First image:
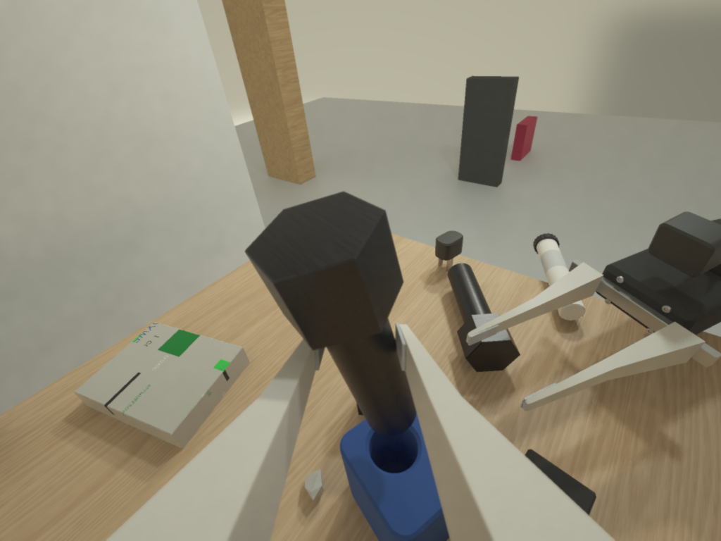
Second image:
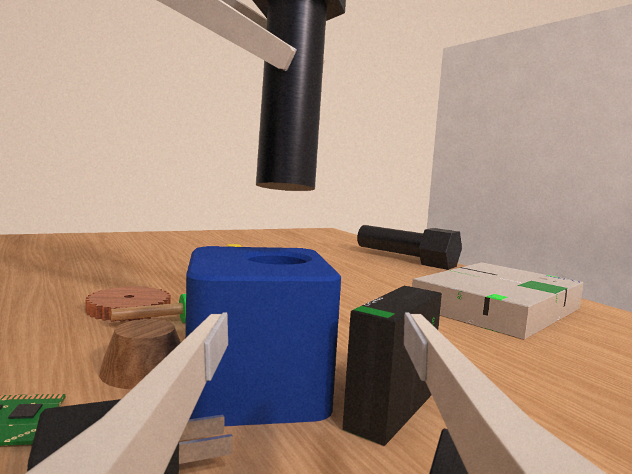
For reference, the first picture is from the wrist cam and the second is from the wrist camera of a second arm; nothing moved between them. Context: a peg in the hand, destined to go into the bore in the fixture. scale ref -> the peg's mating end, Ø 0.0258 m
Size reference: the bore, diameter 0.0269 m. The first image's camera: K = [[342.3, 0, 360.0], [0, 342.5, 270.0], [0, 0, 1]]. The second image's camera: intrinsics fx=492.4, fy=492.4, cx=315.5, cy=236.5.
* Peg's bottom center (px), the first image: [390, 409]
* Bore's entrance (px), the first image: [393, 445]
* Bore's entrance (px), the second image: [277, 257]
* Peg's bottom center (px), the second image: [285, 187]
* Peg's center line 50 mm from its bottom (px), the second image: [293, 73]
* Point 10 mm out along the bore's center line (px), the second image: [278, 234]
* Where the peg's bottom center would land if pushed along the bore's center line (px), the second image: [282, 257]
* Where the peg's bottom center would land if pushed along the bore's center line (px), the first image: [392, 440]

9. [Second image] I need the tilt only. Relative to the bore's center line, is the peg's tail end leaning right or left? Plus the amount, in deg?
Right, 1°

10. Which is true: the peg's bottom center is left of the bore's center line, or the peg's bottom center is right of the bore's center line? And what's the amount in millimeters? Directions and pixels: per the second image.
Right, 2.1 mm

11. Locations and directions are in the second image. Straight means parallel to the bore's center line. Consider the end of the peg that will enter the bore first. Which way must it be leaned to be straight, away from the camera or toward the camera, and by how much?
Away from the camera, 10°

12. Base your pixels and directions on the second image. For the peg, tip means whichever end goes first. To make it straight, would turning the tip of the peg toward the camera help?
No

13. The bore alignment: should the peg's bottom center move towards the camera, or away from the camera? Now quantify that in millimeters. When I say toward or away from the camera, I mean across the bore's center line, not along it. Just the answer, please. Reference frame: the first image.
Towards, 2.4 mm

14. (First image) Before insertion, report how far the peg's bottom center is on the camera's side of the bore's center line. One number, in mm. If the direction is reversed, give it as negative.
-2.4

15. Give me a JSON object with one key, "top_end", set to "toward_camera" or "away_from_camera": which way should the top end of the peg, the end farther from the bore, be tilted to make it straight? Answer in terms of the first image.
{"top_end": "away_from_camera"}

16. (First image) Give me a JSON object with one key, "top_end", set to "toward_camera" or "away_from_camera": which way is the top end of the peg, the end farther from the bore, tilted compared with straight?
{"top_end": "toward_camera"}
